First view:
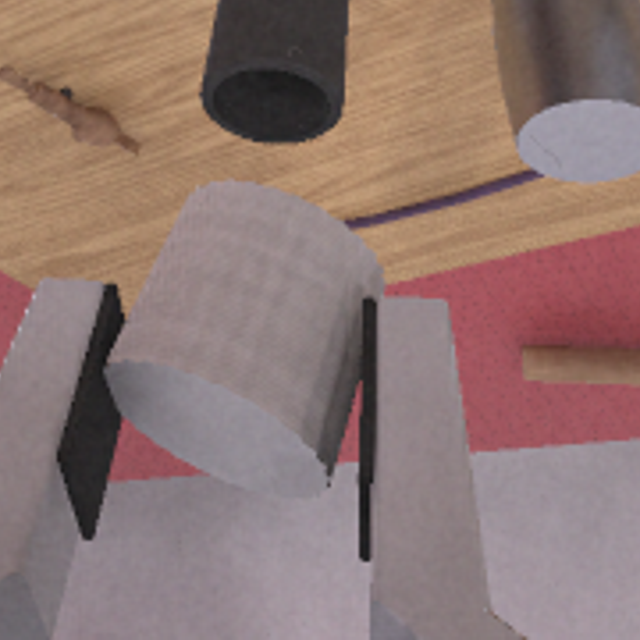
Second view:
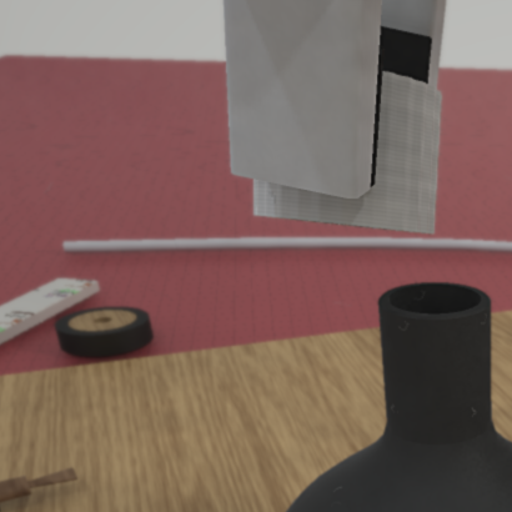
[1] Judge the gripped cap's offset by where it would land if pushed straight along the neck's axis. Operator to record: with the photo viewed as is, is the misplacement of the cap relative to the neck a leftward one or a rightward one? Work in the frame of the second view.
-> Leftward
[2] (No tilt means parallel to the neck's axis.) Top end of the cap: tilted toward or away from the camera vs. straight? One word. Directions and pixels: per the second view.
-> away
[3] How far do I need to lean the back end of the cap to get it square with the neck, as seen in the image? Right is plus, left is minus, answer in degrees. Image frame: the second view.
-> -6°
